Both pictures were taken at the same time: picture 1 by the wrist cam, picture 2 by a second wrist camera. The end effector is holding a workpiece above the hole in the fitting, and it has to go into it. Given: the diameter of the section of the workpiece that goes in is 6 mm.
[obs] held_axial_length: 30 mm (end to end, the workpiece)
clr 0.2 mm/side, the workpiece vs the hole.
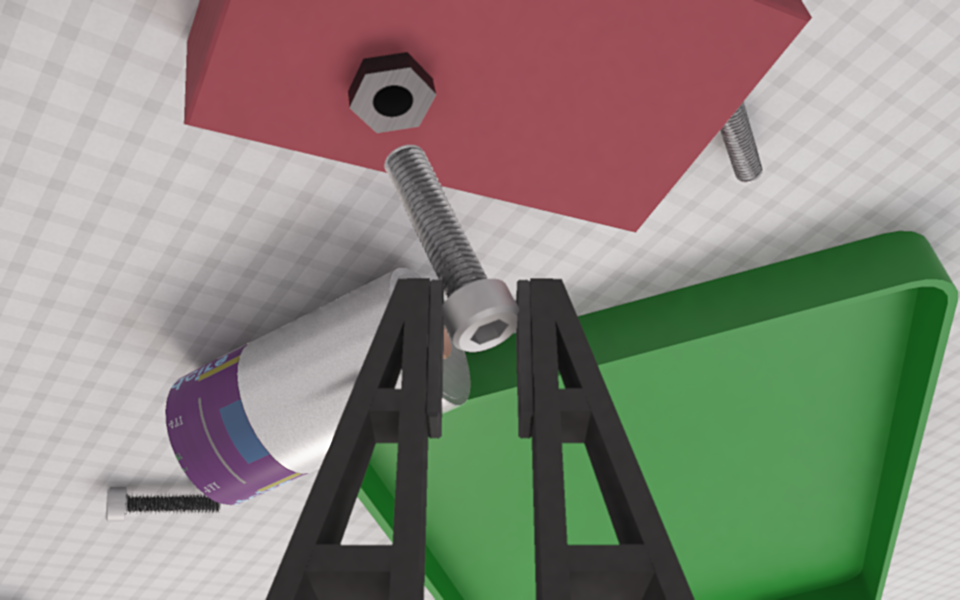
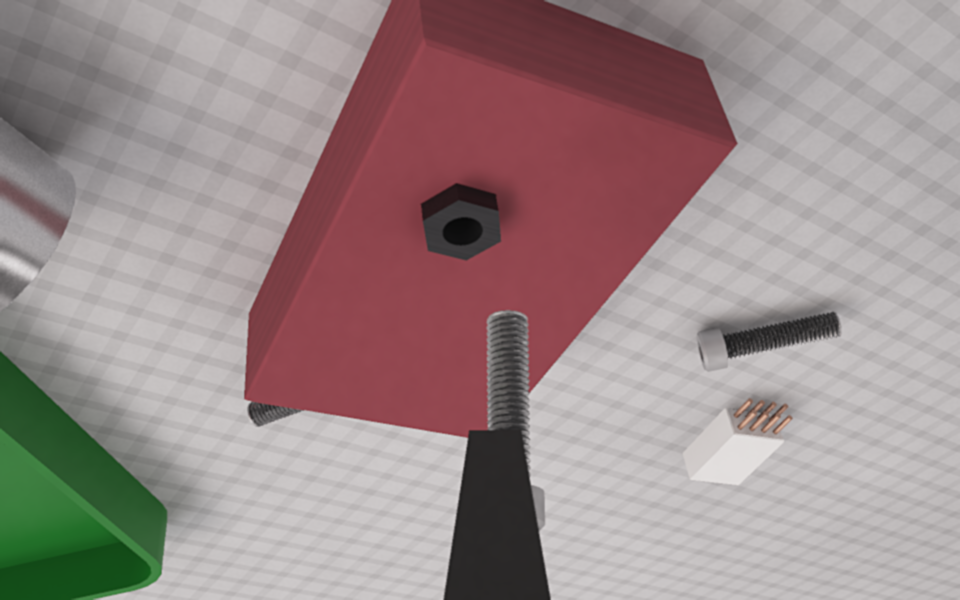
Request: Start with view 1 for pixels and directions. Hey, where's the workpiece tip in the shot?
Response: (403, 158)
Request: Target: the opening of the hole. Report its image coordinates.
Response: (393, 101)
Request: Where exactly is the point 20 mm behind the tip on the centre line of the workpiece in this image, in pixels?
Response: (458, 268)
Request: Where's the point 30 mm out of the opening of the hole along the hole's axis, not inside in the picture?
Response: (416, 244)
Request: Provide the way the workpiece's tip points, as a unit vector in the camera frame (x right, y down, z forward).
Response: [-0.39, -0.78, 0.49]
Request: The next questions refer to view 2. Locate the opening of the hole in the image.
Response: (462, 231)
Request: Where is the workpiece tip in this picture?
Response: (507, 318)
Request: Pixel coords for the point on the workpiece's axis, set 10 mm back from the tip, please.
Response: (508, 383)
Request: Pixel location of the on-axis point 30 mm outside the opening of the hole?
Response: (483, 389)
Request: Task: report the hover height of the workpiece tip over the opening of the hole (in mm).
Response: 18.1
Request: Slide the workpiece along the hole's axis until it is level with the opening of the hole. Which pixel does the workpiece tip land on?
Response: (493, 228)
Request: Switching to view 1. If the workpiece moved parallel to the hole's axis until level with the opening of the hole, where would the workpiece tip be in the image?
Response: (390, 76)
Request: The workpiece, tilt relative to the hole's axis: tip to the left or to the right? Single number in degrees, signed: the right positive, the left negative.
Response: -13
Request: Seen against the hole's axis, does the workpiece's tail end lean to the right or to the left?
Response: Right
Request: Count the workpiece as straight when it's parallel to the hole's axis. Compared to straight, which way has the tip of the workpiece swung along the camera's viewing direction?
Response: Toward the camera
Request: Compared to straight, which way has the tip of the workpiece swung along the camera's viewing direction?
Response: Toward the camera
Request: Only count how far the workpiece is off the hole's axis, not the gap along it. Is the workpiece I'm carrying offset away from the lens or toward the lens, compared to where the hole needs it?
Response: It's offset toward the lens.
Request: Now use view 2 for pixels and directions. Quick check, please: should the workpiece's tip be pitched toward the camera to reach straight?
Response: No
